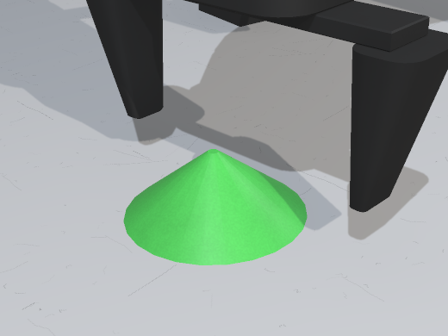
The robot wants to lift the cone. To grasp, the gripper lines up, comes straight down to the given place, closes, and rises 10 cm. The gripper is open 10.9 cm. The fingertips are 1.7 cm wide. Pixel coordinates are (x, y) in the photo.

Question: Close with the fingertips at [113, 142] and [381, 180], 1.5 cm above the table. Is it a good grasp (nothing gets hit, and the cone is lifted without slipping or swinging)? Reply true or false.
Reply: false
